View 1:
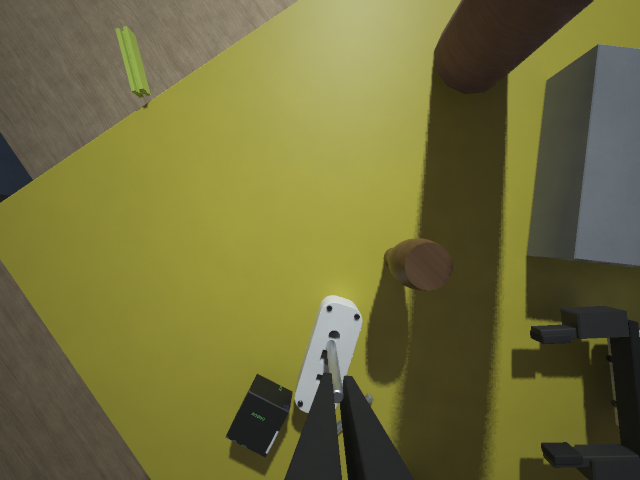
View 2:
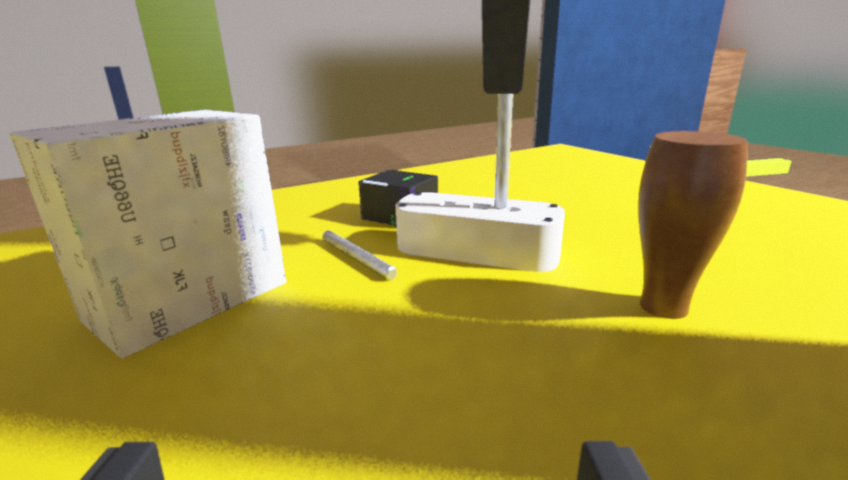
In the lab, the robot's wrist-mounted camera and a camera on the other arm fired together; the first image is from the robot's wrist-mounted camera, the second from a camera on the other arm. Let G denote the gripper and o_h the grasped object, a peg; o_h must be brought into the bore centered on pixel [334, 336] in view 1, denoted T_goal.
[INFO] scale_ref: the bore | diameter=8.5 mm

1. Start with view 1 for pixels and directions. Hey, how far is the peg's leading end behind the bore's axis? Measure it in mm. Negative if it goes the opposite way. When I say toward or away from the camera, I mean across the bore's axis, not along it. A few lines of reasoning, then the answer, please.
View 1: tip at (331, 344), bore at (334, 336)
View 2: tip at (500, 207), bore at (512, 209)
Let g be the gap along the axis, d the offset away from view 1's camera, and s the offset to the right in view 1
s ≈ -2.9 mm
In view 1 it looks 5.0 mm out along the axis: 0.35 g + 0.94 d + 0.02 s = 5.0
In view 2 it looks 0.6 mm out along the axis: 0.95 g - 0.08 d - 0.31 s = 0.6
Solving: g = 0.1 mm, d = 5.3 mm
Answer: 5.3
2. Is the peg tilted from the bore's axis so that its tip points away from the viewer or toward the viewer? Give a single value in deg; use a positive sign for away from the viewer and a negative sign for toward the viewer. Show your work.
Tip at (331, 344)
50 mm back along its center line: (335, 382)
If it were straight, that would be at (335, 382)
The difference has a component of 0.1 px toward the viewer
At about 1.89 px/mm, that's 0.1 / 1.89 = 0.1 mm
Its back end leans asin(0.1 / 50) = 0° that way
Answer: 0
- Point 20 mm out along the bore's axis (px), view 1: (336, 347)
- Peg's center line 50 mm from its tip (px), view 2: (505, 102)
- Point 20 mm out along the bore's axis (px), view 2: (514, 169)
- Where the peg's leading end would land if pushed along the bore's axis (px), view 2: (500, 207)
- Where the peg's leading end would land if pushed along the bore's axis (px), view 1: (331, 343)
